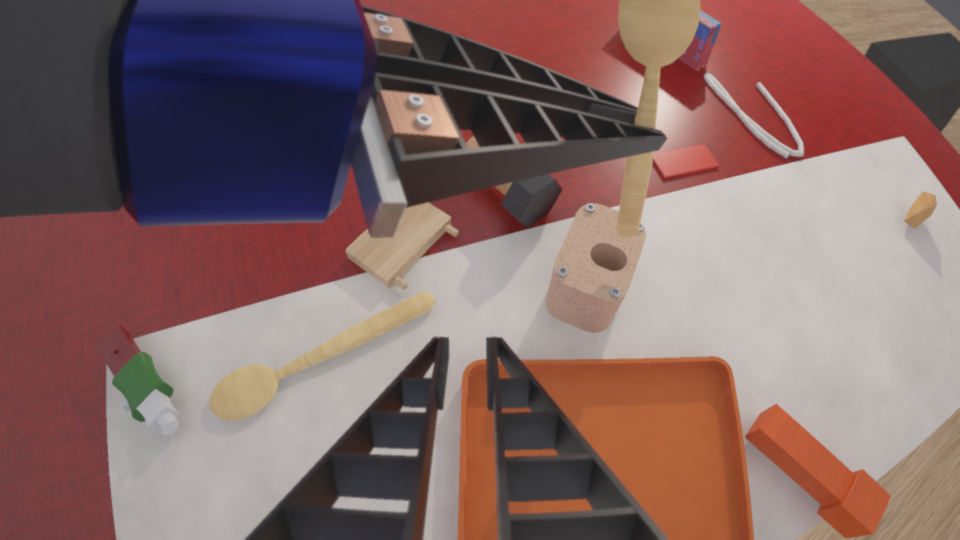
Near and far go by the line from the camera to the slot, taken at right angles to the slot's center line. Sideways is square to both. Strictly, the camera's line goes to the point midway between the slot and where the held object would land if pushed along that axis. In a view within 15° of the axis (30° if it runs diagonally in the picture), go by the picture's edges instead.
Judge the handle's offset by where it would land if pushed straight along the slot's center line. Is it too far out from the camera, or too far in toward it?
Too far out from the camera, 7.5 mm.

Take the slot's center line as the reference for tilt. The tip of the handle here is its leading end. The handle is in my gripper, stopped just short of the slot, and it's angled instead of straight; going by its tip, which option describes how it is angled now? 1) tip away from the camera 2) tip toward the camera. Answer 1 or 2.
2

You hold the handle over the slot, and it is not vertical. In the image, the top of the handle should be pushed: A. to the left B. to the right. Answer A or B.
B

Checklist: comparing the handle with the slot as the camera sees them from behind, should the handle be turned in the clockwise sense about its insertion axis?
Yes

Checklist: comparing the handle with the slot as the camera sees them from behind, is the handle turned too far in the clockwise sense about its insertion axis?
No

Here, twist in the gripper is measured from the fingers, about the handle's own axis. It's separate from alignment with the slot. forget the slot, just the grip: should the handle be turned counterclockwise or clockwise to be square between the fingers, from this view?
counterclockwise

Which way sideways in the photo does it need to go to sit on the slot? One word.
left

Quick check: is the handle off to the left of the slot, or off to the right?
It's off to the right.

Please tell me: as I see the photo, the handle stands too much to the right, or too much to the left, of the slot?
Too much to the right
